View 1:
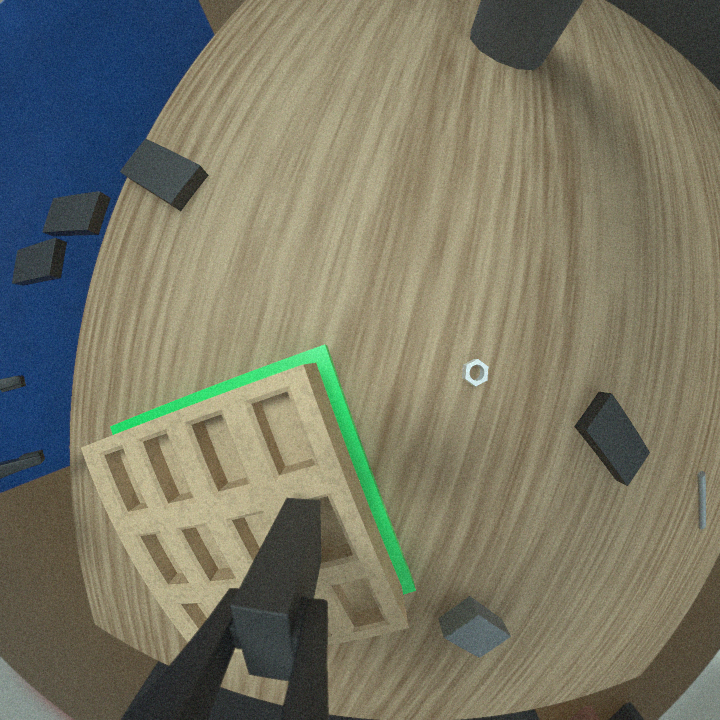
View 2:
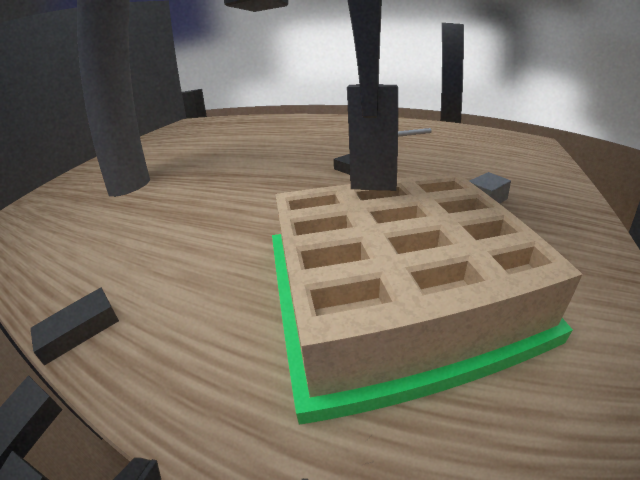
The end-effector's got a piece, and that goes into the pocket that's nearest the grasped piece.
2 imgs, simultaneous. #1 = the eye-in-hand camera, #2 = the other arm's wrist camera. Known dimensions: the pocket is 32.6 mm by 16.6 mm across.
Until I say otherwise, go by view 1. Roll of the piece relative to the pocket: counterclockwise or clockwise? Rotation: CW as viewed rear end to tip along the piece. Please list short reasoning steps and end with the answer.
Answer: Across its tip, its midline runs from [288, 528] to [321, 531]
Matched to the pocket, that would run from [289, 533] to [319, 526]
So it's rolled about 21° clockwise
Final answer: clockwise
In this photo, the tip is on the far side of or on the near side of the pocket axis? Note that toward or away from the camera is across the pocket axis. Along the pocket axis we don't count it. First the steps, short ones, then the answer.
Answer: View 1: tip at [304, 529], pocket at [322, 534]
View 2: tip at [373, 186], pocket at [381, 191]
Let g be the gap along the axis, d the offset away from view 1's camera, and s the offset to the right in view 1
s ≈ -8.0 mm
In view 1 it looks 0.0 mm out along the axis: 0.52 g + 0.85 d + 0.04 s = 0.0
In view 2 it looks 3.2 mm out along the axis: 0.91 g - 0.1 d + 0.4 s = 3.2
Solving: g = 6.6 mm, d = -3.7 mm
Final answer: near side
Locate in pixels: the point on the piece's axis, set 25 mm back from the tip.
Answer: [293, 563]
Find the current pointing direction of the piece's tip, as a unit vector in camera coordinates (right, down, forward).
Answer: [-0.01, -0.03, 1.00]
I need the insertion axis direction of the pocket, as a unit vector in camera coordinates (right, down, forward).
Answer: [-0.01, -0.03, 1.00]
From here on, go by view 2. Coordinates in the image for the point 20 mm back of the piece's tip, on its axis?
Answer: [373, 157]
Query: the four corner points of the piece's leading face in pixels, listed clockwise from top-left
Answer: [352, 181], [396, 182], [396, 191], [350, 189]
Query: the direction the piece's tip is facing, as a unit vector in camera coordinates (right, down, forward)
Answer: [0.07, 0.84, 0.54]
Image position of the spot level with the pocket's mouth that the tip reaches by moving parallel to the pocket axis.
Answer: [373, 195]
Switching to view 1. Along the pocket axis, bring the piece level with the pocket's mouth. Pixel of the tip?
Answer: [306, 522]
